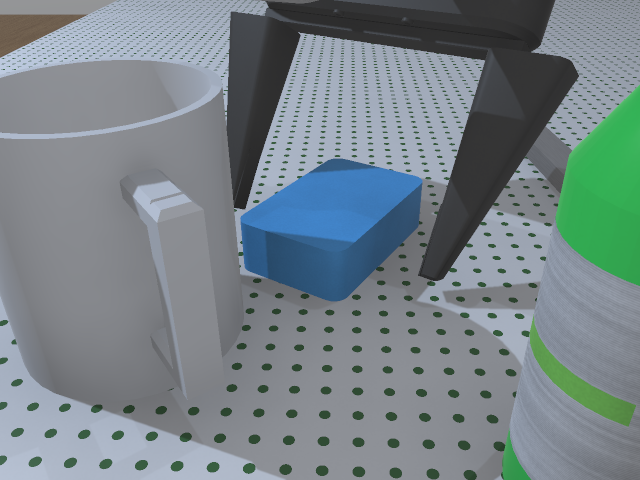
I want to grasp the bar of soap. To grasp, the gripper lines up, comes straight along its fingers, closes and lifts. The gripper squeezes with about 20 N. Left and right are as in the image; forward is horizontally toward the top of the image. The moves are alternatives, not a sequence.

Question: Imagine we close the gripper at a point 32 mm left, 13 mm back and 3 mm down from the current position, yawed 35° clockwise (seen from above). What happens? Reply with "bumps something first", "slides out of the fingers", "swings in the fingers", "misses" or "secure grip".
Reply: slides out of the fingers

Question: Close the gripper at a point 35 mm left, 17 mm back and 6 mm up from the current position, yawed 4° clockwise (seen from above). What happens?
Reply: A finger catches its edge, and pushes it aside.

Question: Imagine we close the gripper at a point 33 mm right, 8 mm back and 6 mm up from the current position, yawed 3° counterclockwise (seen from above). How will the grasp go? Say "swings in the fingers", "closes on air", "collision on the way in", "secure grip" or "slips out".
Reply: collision on the way in

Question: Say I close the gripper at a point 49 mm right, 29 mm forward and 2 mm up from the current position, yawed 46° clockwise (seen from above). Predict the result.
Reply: A finger catches its edge, and pushes it aside.

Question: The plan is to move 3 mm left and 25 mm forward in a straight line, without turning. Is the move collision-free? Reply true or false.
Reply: true

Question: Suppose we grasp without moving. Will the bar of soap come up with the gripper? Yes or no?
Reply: Yes

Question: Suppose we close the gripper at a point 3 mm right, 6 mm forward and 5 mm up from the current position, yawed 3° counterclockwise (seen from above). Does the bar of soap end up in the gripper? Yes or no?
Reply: Yes

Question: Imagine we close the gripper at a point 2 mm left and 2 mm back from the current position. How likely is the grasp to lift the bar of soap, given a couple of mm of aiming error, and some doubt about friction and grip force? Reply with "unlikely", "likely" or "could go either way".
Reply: likely

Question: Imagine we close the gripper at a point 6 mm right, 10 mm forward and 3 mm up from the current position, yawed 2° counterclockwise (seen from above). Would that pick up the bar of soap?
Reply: Yes.

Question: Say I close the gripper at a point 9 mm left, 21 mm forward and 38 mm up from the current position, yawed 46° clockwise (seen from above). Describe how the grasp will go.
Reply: The fingers miss it, and close on air.

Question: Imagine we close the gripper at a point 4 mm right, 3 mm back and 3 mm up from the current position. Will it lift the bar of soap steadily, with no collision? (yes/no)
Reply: yes

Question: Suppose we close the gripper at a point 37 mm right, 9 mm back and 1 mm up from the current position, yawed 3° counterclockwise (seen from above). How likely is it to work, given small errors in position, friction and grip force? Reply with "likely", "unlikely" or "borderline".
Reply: unlikely

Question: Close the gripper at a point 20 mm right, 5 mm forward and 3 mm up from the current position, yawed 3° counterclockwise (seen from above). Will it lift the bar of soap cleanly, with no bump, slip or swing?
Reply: Yes

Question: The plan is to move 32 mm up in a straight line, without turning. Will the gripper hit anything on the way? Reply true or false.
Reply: false

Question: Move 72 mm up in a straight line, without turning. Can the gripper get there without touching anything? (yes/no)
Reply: yes
